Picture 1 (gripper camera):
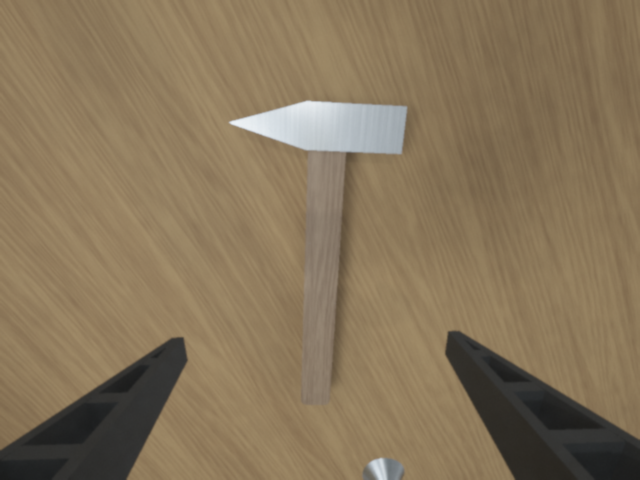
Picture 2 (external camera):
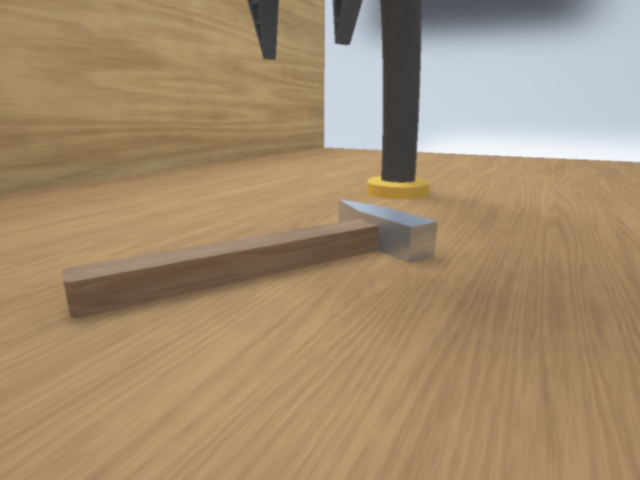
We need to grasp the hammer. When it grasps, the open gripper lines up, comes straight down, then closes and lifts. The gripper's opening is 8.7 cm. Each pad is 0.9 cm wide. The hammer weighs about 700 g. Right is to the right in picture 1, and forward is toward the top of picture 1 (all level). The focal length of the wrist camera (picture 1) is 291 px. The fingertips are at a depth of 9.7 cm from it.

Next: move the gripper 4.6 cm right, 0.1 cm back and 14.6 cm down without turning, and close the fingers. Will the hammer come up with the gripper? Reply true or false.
false

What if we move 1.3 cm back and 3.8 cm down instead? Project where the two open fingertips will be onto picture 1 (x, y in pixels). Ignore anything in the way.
(223, 319) and (407, 315)

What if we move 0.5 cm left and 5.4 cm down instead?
(220, 279) and (391, 276)

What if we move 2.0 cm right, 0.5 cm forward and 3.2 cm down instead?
(262, 290) and (461, 286)
